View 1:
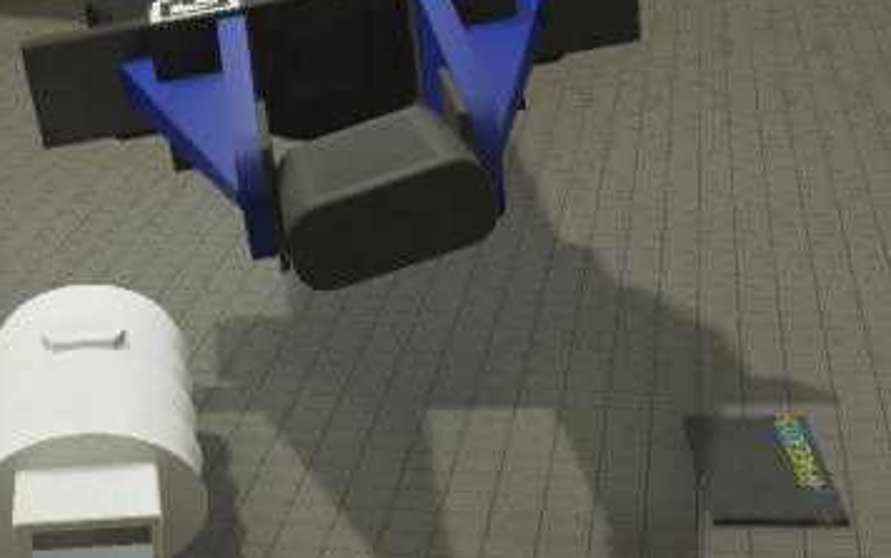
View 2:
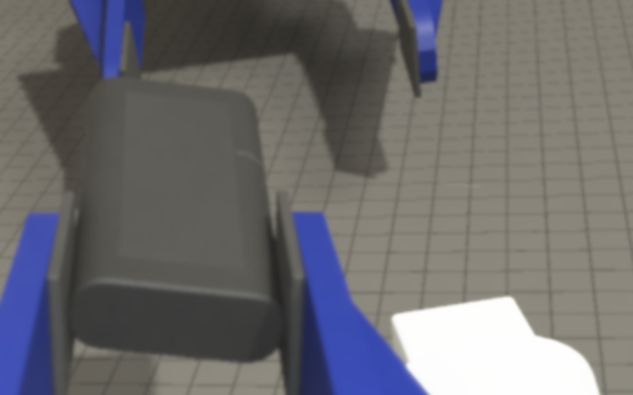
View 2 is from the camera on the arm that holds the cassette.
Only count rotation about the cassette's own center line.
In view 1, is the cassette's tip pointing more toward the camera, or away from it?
Toward
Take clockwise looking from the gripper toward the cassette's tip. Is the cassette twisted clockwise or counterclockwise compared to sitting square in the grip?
Clockwise
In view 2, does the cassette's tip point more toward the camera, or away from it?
Away
